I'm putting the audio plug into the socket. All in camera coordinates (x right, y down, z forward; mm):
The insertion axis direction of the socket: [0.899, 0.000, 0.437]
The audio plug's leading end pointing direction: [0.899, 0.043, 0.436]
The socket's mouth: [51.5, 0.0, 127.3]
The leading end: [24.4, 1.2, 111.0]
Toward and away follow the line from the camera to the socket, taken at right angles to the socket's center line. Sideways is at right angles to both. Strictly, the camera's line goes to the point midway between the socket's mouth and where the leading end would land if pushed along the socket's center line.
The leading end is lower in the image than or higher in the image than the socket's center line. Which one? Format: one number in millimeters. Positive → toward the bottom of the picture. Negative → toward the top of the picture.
1.2
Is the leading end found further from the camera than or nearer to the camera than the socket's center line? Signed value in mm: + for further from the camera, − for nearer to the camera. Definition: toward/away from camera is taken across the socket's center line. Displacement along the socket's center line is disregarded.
-2.8
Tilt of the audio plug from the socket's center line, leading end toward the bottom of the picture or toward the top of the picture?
Down
